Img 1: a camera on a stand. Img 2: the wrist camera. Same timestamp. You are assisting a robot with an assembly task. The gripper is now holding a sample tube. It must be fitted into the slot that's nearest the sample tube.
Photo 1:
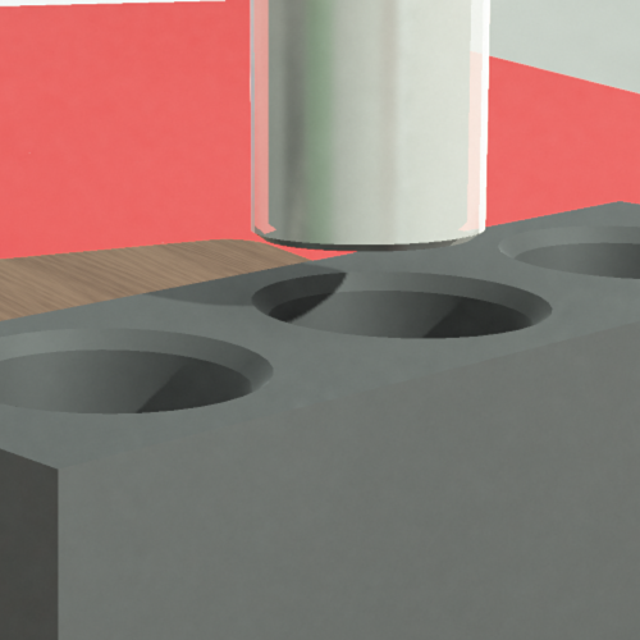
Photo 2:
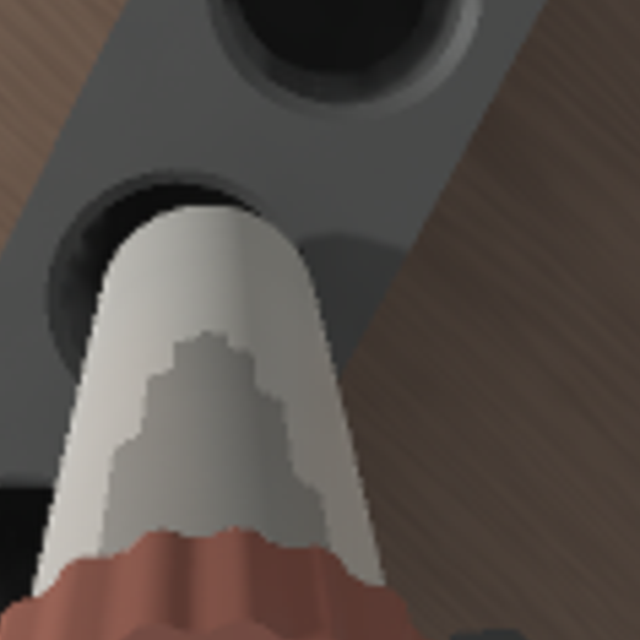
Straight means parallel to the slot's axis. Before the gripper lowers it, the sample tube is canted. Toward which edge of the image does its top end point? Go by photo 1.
Left
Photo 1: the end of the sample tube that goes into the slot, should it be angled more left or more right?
left
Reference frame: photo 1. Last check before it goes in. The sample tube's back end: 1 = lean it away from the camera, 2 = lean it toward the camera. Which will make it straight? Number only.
2
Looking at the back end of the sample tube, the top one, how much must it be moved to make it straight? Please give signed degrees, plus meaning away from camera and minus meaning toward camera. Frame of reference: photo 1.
-3°
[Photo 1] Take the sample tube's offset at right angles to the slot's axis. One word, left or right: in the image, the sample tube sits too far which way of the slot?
left
